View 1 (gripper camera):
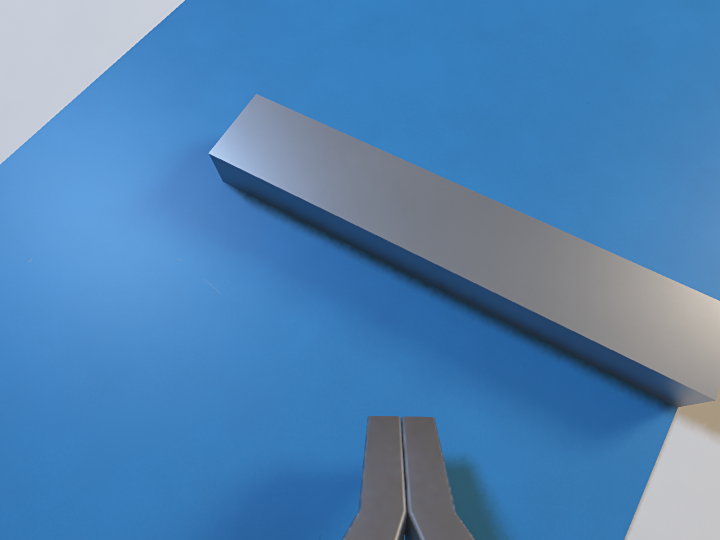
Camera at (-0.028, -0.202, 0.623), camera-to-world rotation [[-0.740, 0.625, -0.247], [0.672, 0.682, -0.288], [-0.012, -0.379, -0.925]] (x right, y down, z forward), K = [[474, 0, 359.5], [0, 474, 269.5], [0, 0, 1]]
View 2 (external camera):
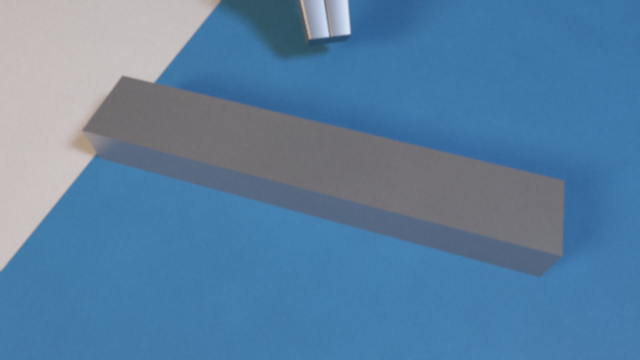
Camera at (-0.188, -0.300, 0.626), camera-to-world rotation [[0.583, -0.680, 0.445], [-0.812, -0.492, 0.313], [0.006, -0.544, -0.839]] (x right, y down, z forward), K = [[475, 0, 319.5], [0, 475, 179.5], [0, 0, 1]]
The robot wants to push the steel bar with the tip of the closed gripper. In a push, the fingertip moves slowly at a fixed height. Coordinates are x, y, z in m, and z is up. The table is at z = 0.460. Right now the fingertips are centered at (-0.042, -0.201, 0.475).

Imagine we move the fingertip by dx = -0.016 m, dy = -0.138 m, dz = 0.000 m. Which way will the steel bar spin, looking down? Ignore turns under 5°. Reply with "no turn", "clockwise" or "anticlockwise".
no turn

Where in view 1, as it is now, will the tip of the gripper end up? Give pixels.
(182, 124)

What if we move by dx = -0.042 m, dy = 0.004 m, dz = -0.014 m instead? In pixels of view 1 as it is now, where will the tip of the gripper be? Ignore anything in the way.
(494, 356)

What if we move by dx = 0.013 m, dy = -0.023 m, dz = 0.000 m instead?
(317, 403)
